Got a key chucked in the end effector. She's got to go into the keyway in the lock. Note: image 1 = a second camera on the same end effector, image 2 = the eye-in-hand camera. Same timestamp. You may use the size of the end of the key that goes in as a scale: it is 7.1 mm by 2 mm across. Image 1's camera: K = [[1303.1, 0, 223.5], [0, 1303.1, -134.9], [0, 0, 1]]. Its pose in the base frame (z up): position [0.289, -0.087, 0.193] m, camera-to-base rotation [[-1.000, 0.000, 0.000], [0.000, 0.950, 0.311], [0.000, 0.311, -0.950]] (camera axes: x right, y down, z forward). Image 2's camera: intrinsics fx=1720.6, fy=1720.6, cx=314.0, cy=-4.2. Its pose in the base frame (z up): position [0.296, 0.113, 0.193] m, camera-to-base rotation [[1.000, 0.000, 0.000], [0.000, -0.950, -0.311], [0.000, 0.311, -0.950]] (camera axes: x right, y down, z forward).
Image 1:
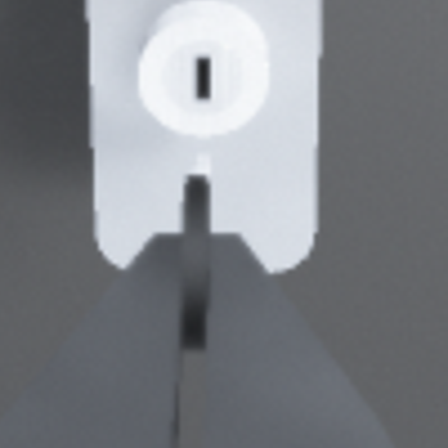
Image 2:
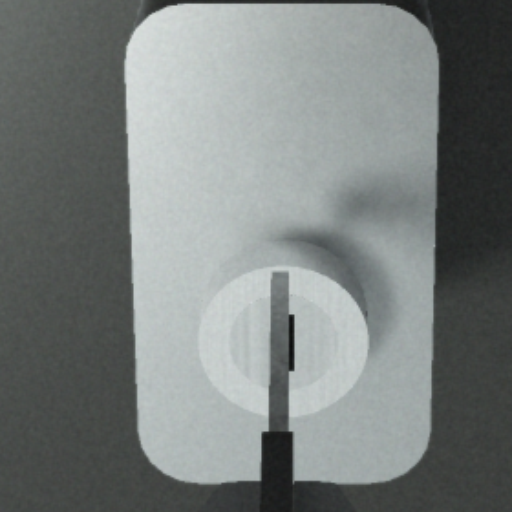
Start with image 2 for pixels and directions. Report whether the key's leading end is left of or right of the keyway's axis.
Left
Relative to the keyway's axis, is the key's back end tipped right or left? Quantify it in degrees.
Right, 1.1 degrees
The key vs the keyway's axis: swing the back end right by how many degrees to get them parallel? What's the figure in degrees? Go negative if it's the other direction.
-1.1
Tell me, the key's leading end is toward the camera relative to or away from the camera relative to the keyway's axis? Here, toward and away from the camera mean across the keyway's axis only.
Toward
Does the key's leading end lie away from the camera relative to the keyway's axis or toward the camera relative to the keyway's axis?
Toward
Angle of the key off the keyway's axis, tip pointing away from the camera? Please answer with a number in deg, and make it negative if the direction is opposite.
-13.7
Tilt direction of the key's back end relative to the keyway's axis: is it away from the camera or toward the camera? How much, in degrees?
Away, 13.7 degrees
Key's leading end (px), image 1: (203, 166)
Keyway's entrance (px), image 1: (203, 78)
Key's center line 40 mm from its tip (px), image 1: (195, 264)
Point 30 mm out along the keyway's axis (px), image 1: (199, 181)
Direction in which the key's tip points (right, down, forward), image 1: [0.01, -0.08, 1.00]
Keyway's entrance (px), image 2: (283, 342)
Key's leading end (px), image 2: (280, 278)
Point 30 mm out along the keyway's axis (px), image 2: (278, 488)
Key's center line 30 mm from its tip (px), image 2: (278, 479)
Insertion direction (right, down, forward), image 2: [0.00, -0.31, 0.95]
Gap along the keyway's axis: 6 mm
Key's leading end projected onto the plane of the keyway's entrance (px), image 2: (281, 253)
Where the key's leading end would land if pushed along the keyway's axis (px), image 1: (204, 144)
